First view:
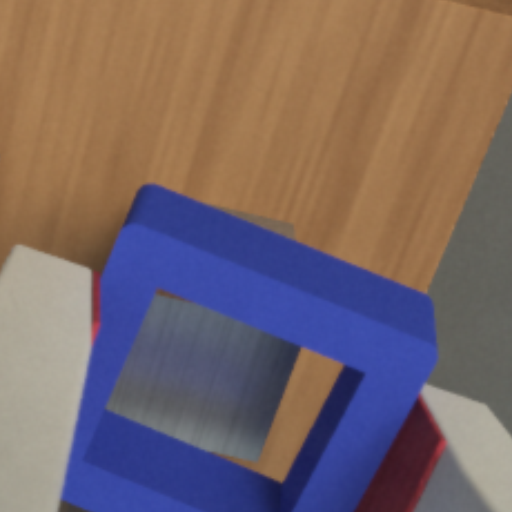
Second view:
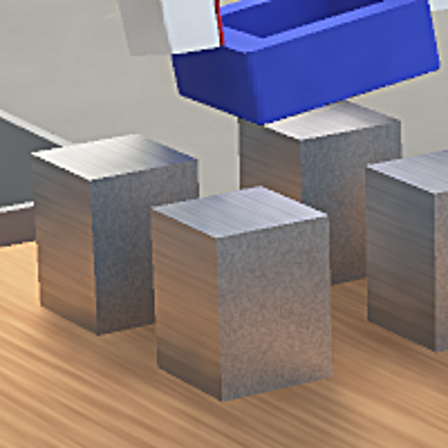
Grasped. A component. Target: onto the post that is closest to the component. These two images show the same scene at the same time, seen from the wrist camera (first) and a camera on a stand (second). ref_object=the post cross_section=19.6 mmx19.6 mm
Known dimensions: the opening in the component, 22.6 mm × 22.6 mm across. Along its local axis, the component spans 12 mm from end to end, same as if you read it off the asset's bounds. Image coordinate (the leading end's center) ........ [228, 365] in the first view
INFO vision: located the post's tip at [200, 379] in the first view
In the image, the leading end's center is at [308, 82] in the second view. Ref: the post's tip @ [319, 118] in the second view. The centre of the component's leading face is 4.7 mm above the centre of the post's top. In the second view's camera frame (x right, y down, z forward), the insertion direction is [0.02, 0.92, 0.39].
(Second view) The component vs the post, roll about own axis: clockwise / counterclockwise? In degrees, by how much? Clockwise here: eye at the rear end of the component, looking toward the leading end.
6° clockwise
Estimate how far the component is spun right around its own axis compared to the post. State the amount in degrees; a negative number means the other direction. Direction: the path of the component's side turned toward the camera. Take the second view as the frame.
-6
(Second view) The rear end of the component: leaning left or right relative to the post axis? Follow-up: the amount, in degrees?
9° left
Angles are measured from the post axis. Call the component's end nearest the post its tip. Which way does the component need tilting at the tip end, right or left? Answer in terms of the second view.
Left
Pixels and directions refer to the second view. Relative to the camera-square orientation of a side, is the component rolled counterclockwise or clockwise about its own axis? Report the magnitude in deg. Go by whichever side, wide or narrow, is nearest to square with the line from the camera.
23° counterclockwise
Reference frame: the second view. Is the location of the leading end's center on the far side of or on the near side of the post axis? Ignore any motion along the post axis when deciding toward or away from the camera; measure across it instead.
far side
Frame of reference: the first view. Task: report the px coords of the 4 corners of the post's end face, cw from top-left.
[140, 290], [308, 330], [257, 462], [99, 425]
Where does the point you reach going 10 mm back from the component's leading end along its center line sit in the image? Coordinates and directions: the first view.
[220, 408]
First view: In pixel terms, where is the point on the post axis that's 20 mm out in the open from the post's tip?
[202, 486]
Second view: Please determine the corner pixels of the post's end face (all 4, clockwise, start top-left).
[237, 115], [337, 96], [401, 120], [300, 140]
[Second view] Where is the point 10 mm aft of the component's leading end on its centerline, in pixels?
[296, 23]
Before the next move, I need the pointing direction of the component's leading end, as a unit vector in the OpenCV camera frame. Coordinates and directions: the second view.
[0.19, 0.90, 0.39]
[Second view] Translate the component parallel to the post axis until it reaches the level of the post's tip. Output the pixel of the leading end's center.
[308, 109]
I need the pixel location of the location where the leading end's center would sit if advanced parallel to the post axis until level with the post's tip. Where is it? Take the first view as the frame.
[227, 343]
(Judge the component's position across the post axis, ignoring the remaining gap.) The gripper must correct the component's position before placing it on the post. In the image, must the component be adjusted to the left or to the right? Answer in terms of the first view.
To the left
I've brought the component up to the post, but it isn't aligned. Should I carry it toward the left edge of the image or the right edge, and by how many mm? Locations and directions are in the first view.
The left edge, 3 mm
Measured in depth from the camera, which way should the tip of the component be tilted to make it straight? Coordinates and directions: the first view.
Toward the camera
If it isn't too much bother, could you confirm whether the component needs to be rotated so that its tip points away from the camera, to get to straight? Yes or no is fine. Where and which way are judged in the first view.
No
